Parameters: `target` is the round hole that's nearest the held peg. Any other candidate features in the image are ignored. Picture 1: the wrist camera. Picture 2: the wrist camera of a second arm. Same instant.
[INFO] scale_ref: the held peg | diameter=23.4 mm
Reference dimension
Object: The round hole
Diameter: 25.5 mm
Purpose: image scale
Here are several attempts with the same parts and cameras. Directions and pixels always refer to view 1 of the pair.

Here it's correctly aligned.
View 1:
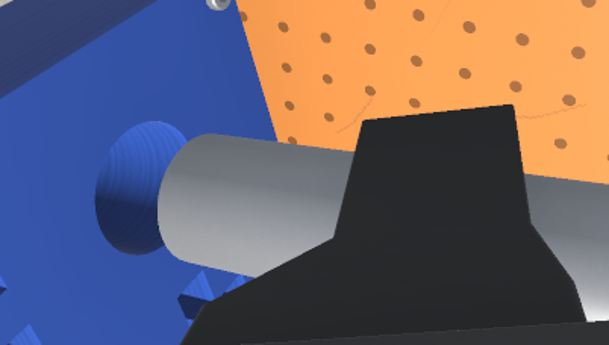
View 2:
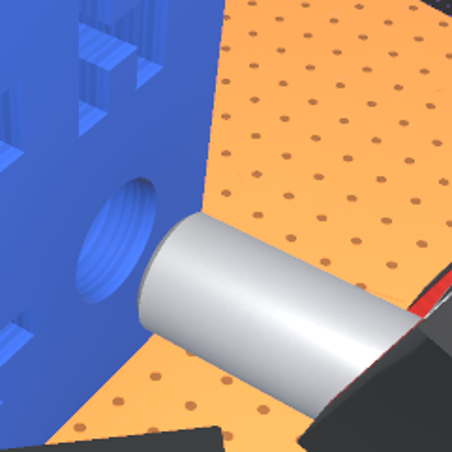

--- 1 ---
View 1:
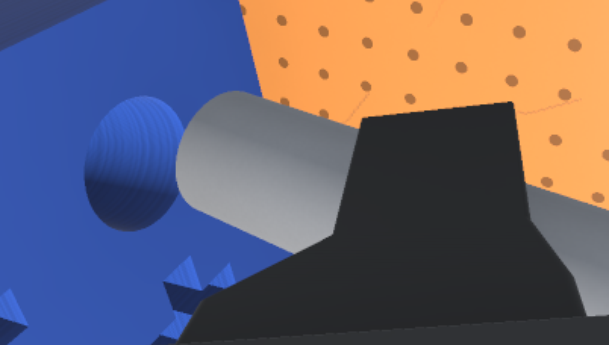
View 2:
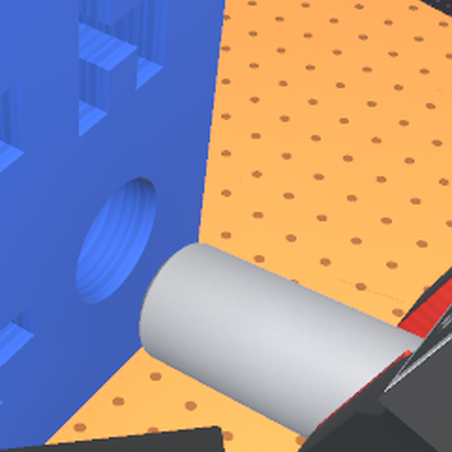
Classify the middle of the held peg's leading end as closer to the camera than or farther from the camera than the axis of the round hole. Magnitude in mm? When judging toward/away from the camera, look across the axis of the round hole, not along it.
5.5 mm farther

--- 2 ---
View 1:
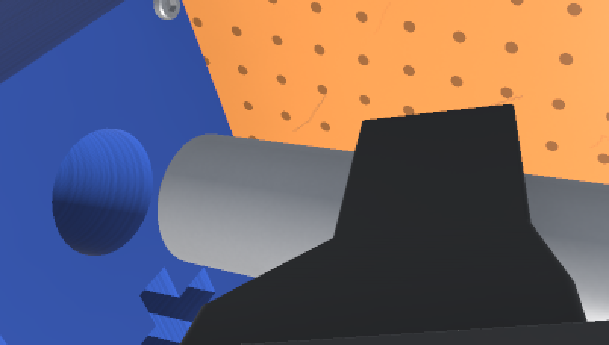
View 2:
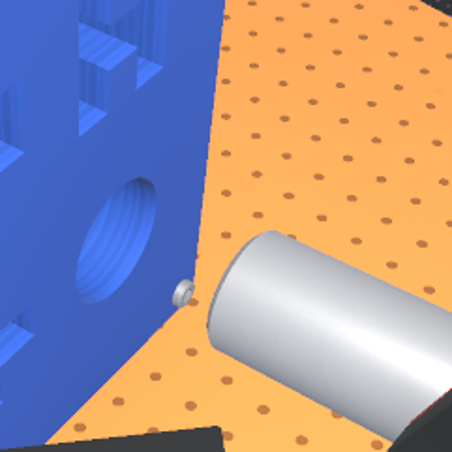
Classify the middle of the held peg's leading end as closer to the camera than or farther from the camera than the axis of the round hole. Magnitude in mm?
2.6 mm closer

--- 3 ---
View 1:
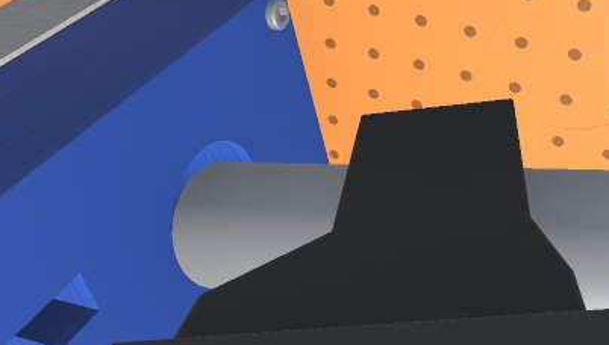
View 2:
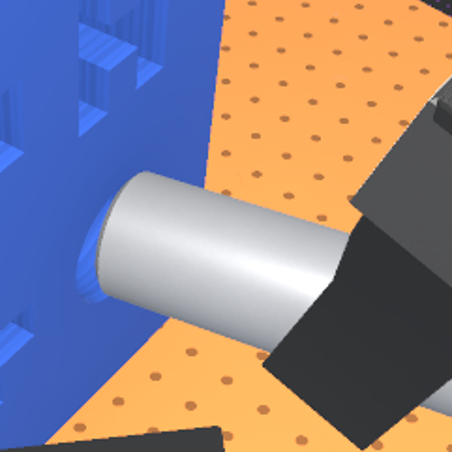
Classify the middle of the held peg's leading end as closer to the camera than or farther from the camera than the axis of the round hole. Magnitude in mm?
2.1 mm closer
